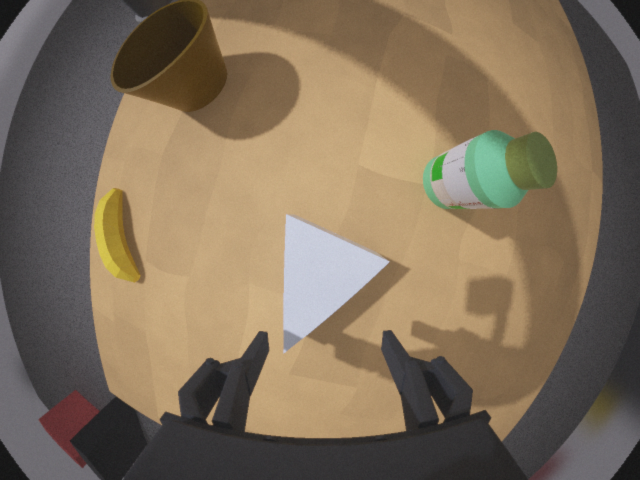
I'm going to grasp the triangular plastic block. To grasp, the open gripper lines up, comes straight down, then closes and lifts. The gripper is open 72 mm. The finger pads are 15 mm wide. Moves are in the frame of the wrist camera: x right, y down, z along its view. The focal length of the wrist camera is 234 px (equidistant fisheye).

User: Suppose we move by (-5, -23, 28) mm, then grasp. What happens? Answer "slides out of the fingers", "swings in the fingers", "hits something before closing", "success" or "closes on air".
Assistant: success

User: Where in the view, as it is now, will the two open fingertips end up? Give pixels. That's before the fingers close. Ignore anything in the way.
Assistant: (268, 296) and (367, 296)

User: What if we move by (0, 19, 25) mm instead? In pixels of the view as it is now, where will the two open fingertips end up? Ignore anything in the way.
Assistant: (276, 350) and (371, 349)

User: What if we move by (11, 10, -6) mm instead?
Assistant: (284, 361) and (399, 357)
